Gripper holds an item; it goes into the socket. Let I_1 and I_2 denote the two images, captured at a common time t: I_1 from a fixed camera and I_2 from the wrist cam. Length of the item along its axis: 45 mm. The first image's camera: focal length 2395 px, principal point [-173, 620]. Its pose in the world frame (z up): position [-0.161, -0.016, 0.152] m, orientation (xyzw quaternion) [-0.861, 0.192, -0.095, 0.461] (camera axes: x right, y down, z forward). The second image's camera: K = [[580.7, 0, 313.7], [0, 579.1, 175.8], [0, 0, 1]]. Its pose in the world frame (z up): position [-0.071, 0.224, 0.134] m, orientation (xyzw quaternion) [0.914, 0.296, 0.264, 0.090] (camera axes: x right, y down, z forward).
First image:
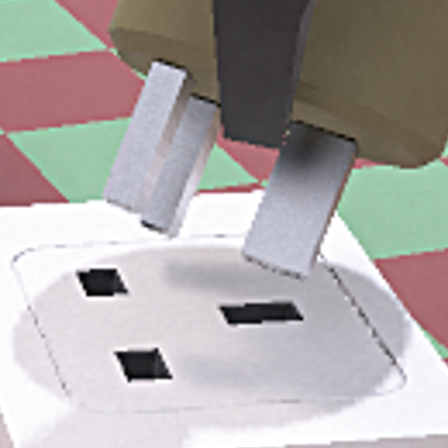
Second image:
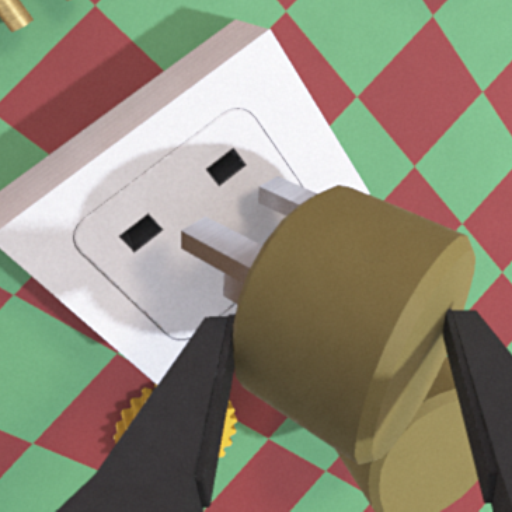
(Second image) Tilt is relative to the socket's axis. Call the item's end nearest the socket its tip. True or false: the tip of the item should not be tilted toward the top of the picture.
True

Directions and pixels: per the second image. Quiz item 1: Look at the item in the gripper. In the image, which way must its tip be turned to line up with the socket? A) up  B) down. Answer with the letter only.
B

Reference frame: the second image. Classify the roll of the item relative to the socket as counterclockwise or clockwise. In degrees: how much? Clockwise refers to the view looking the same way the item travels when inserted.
clockwise, 31°

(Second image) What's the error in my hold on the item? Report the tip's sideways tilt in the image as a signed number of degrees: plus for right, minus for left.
-30°

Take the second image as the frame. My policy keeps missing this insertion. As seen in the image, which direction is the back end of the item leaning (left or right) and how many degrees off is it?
Right, 30 degrees
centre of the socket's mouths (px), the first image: [199, 317]
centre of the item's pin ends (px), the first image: [213, 247]
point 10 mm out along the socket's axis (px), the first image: [205, 240]
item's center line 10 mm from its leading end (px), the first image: [245, 167]
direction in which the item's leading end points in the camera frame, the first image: [-0.35, 0.92, 0.15]
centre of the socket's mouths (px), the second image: [210, 230]
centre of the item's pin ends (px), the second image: [229, 247]
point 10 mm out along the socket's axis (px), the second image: [223, 249]
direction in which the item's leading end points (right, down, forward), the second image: [-0.82, -0.35, 0.45]
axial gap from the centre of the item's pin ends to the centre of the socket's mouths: 8.4 mm
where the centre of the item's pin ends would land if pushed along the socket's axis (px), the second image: [217, 230]
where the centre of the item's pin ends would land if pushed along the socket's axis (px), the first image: [208, 312]

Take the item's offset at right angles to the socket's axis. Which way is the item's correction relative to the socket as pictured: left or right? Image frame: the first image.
Left

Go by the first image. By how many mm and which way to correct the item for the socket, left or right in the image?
1.0 mm left
